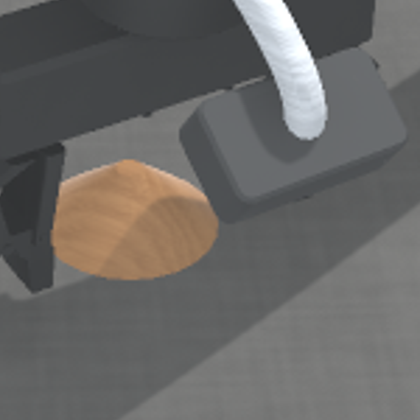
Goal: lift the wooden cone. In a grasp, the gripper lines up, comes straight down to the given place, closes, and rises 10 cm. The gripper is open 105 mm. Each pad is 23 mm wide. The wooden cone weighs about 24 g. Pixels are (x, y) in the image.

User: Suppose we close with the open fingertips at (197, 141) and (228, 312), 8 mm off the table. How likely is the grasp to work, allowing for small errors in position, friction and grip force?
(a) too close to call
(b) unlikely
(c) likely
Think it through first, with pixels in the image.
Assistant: Way in: clear.
The fingers overlap it by 5 mm from their tips.
They only catch its edge, so the first finger pushes it aside.
Answer: b
